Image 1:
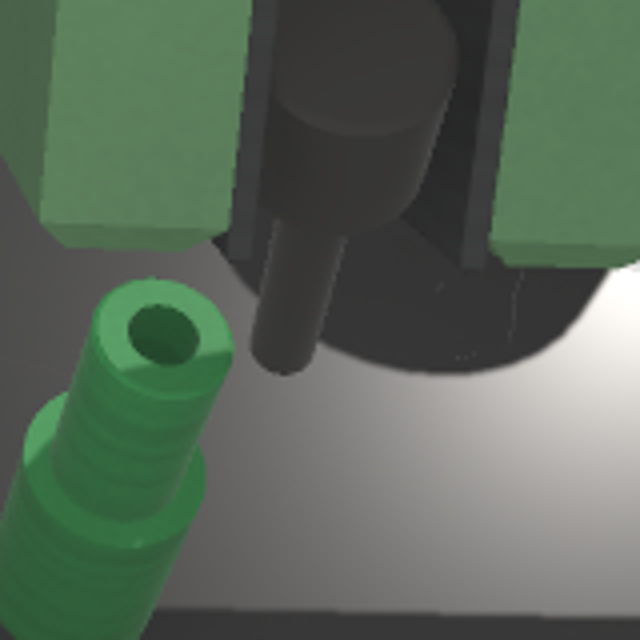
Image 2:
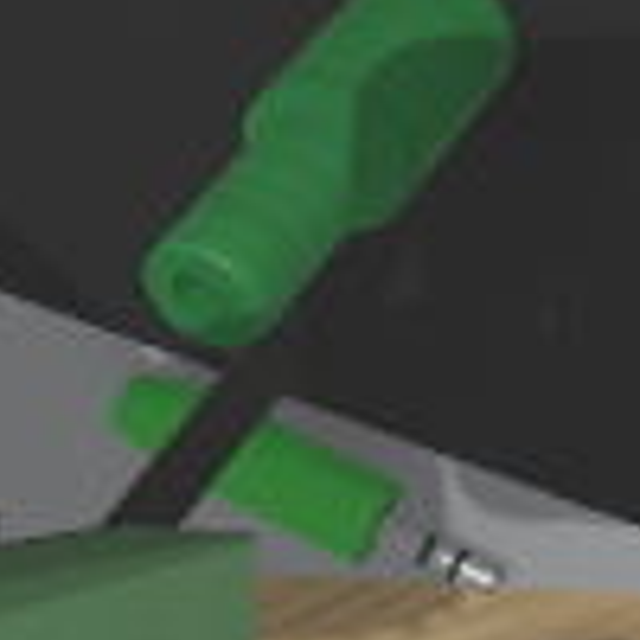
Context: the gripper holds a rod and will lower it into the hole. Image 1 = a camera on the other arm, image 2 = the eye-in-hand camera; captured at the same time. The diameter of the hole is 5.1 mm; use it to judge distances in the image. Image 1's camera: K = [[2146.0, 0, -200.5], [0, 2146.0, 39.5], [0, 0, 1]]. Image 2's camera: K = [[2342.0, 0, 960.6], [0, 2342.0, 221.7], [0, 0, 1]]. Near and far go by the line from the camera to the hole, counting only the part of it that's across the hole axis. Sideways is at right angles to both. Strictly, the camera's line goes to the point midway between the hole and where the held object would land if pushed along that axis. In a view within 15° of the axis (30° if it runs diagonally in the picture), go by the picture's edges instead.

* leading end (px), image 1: (282, 345)
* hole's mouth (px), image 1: (163, 335)
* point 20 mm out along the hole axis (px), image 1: (228, 162)
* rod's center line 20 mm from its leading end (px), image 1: (315, 210)
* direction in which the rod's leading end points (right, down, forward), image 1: [0.09, 0.53, 0.84]
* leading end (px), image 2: (273, 357)
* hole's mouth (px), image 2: (202, 300)
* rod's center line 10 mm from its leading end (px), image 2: (190, 462)
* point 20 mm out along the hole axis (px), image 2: (44, 483)
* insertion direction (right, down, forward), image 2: [0.30, -0.60, 0.74]
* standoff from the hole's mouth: 3.3 mm
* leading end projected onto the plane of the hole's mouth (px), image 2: (295, 329)
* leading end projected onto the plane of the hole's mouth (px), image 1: (270, 370)
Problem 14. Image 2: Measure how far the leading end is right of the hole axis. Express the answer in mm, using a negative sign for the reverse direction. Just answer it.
+6.6
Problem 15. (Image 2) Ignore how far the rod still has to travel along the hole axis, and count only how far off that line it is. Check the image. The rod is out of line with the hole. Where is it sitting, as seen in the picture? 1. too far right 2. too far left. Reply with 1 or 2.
1
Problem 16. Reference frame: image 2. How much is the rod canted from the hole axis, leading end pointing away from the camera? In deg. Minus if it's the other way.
-13
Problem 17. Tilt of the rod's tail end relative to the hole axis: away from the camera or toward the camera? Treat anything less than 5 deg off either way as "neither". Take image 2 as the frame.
away
